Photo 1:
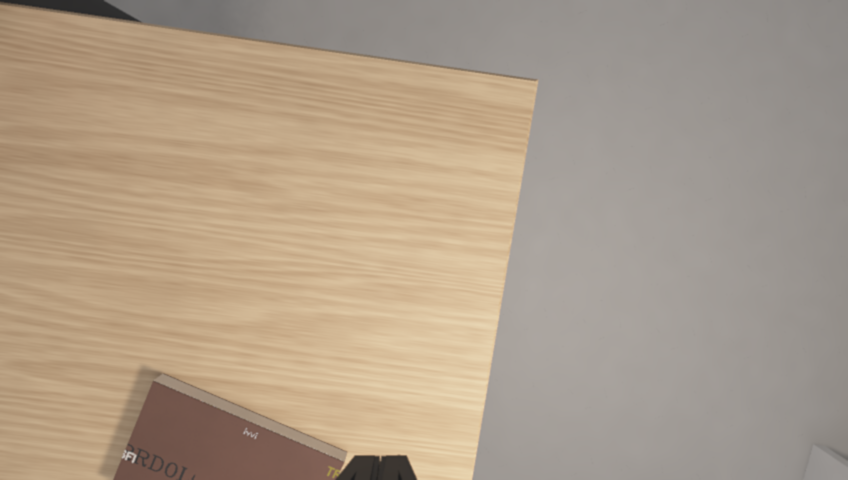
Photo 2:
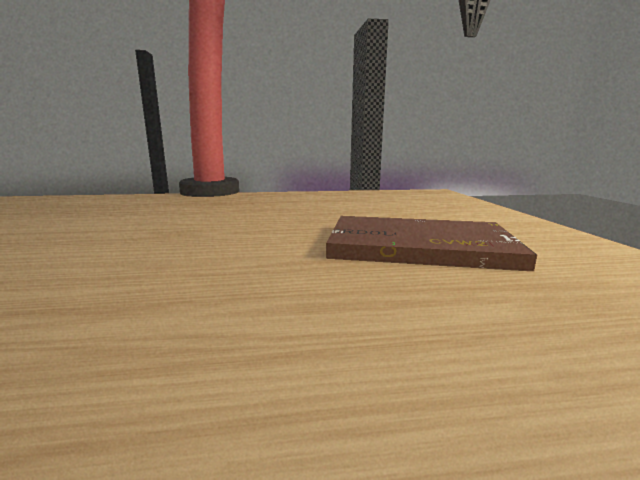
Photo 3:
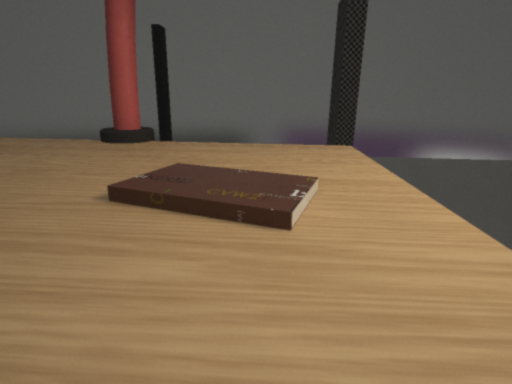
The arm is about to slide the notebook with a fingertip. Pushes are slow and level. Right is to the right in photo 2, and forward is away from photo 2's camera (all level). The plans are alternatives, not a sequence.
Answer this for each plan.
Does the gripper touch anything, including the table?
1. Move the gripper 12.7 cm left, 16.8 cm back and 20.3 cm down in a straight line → Yes.
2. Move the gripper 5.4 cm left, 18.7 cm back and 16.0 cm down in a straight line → No.
